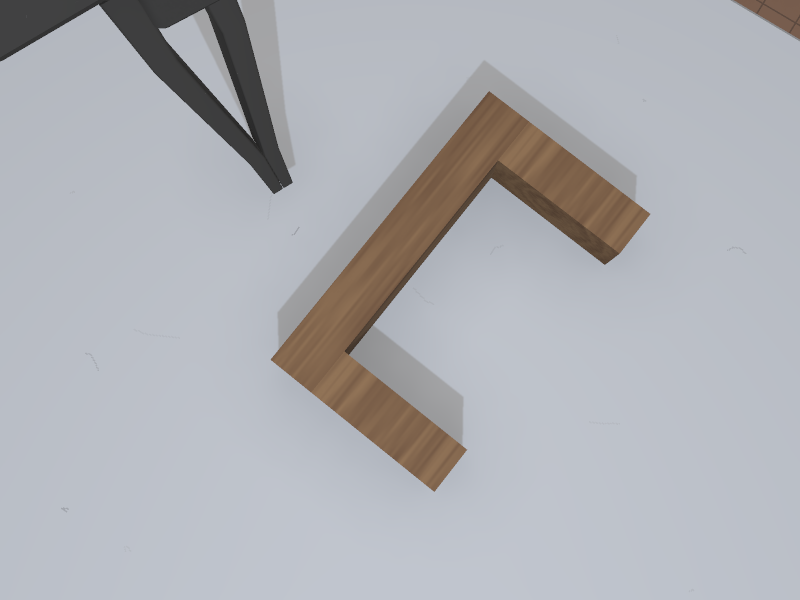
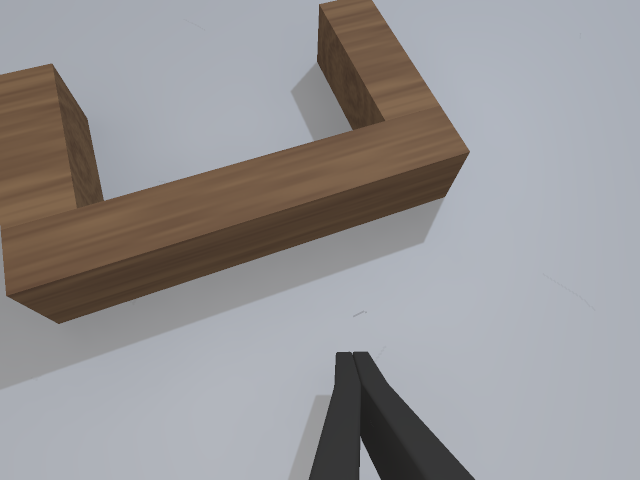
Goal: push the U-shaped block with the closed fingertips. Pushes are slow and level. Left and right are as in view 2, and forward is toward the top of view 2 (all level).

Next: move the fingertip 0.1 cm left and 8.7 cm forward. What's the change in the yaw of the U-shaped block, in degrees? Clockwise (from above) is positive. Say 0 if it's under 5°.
-23

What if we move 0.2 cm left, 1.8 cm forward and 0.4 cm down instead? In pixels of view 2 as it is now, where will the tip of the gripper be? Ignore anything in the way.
(344, 321)

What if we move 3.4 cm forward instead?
(348, 268)

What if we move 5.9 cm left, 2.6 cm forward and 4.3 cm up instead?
(102, 225)
